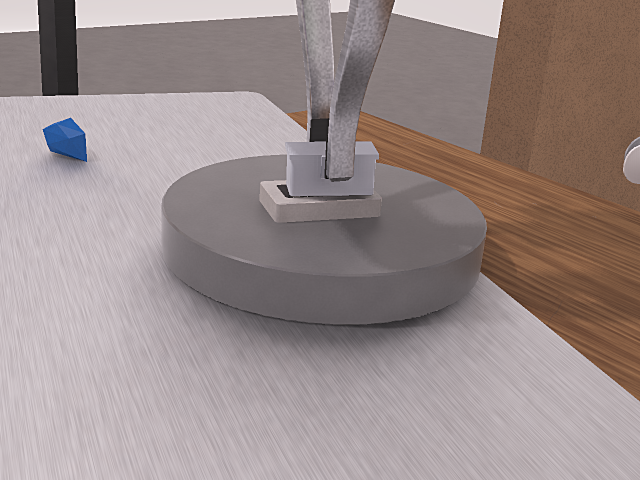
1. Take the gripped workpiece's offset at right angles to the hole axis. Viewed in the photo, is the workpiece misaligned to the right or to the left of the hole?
Right

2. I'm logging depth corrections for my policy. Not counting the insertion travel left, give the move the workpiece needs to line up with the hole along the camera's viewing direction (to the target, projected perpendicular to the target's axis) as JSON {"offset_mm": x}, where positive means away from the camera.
{"offset_mm": 3}

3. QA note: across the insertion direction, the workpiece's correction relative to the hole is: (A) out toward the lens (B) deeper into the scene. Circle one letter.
B

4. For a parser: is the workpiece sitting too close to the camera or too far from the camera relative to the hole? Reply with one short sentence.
It is too close to the camera.

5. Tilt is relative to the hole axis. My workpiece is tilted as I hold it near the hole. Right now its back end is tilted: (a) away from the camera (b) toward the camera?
b

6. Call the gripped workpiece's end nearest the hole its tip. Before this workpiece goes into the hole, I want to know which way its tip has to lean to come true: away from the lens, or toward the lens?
Toward the lens

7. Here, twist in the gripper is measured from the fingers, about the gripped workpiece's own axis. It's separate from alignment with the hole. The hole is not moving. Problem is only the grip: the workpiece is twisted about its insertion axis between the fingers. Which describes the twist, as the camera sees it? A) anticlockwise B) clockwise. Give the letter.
B

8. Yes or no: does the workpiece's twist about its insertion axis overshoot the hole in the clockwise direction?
Yes

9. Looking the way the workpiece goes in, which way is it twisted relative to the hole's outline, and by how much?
Clockwise, 10°
